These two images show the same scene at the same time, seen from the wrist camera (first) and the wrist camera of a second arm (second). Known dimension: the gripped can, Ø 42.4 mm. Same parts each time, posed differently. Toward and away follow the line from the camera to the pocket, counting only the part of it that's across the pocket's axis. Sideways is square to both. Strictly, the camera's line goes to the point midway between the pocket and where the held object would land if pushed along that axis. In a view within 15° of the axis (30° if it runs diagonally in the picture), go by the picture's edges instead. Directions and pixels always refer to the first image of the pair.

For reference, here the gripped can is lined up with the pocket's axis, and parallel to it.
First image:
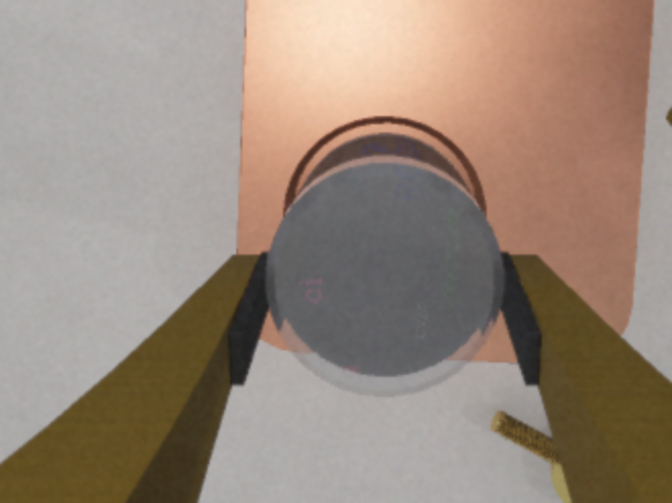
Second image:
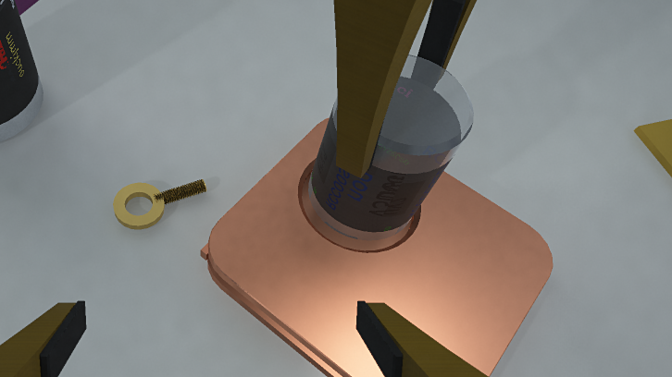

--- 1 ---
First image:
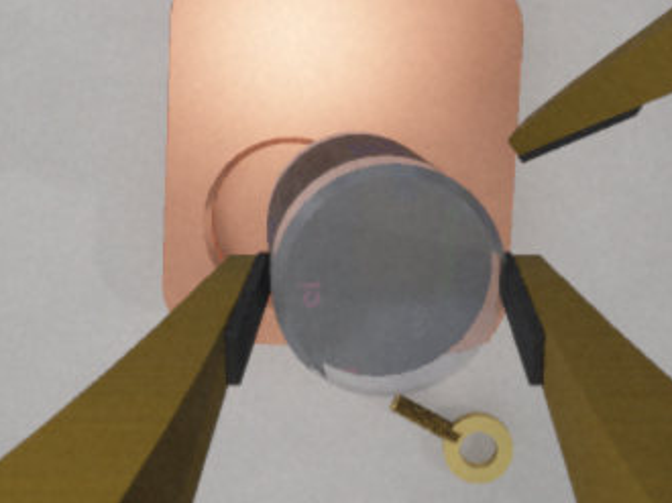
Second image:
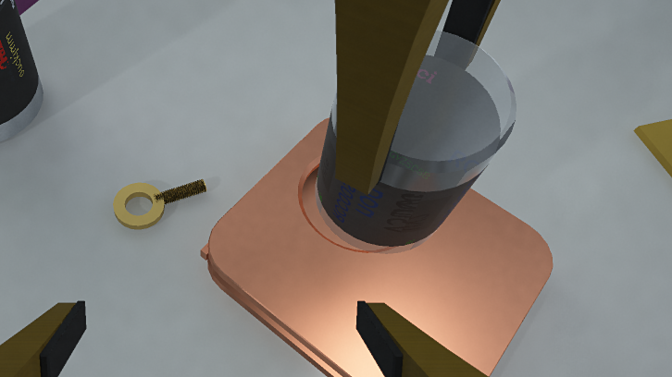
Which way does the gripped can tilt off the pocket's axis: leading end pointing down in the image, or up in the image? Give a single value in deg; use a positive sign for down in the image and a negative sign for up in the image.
-1
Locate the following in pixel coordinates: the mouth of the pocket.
(291, 224)

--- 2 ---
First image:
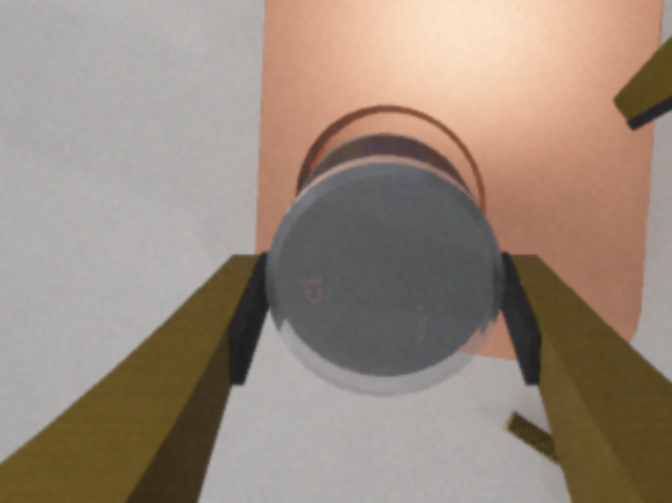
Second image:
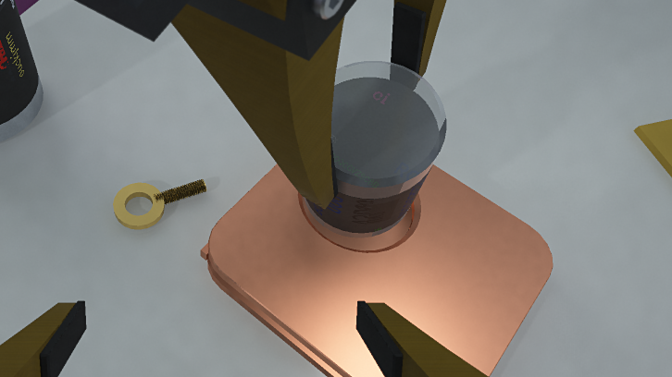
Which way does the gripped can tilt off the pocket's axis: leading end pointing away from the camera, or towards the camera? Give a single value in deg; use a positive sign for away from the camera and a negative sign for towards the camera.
14
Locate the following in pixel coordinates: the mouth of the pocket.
(387, 204)
